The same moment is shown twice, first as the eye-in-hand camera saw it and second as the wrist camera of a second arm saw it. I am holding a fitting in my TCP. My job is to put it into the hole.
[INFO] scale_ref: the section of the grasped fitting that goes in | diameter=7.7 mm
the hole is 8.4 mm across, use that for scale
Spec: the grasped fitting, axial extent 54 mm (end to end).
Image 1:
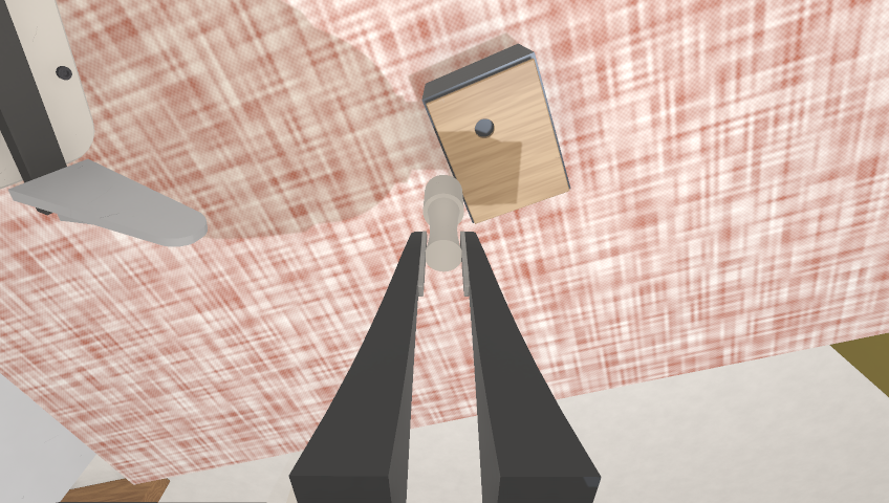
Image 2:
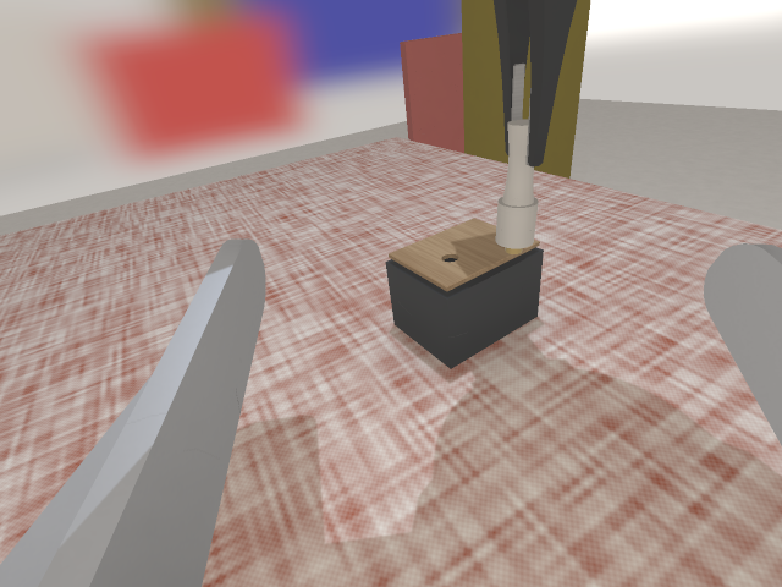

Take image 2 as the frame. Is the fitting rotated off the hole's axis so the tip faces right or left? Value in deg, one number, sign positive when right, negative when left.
-2
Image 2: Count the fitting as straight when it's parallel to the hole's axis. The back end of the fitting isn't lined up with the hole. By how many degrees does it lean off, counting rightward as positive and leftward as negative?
+2°
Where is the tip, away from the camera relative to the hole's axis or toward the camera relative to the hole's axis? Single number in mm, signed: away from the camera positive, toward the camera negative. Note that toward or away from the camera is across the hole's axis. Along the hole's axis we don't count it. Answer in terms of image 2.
-7
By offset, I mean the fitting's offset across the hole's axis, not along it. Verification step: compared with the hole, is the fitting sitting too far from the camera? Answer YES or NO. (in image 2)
NO
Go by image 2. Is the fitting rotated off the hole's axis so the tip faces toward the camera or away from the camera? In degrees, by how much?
Toward, 1°
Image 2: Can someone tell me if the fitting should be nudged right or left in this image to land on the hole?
It should be nudged left.
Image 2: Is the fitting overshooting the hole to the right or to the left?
right
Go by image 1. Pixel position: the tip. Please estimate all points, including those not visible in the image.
(443, 187)
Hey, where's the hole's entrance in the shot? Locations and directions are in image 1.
(484, 128)
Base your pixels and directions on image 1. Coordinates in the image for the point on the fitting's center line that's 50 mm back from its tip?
(443, 248)
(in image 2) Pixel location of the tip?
(513, 250)
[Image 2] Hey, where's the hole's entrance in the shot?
(450, 257)
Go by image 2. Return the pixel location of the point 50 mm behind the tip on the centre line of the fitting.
(523, 134)
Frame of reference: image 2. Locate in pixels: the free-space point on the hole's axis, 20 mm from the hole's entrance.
(448, 219)
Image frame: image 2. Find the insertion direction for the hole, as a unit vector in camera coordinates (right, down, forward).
[0.12, 0.84, 0.53]
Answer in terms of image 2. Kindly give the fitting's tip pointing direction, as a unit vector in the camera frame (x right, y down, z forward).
[0.08, 0.85, 0.53]
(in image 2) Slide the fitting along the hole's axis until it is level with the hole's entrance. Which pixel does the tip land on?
(512, 263)
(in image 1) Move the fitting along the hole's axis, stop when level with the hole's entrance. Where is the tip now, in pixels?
(443, 181)
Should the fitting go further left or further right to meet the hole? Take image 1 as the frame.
right
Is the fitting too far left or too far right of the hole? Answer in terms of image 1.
left
